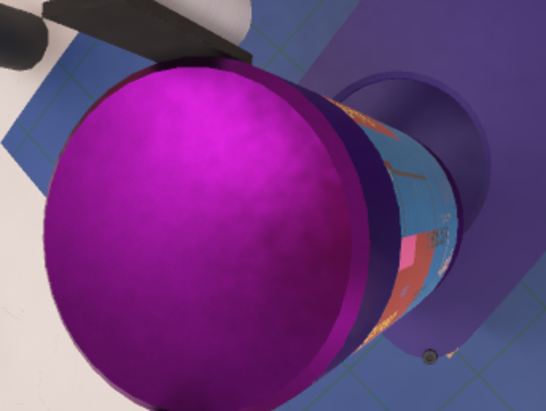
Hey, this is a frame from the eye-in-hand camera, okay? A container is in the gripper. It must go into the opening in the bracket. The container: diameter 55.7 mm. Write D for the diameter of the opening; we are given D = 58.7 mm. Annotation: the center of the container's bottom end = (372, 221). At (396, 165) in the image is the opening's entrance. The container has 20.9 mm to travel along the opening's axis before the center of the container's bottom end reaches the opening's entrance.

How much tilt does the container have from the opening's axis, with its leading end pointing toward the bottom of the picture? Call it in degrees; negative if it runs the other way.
0
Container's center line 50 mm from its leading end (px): (322, 226)
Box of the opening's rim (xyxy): [310, 77, 485, 255]
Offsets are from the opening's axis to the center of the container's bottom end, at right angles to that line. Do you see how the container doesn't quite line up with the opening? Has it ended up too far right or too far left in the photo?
It's ended up too far left.
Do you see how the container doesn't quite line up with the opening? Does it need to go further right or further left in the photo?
It needs to go further right.
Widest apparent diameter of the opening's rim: 178 px
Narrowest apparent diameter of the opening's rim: 173 px
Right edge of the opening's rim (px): (485, 165)
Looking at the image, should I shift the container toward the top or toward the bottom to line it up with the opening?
Shift it toward the top of the image.
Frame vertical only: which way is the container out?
Toward the bottom
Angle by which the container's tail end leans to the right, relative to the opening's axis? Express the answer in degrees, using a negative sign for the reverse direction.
-2
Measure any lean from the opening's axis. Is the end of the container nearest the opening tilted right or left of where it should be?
right
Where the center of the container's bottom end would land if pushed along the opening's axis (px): (385, 219)
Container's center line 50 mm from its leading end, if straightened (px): (330, 228)
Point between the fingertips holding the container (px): (214, 240)
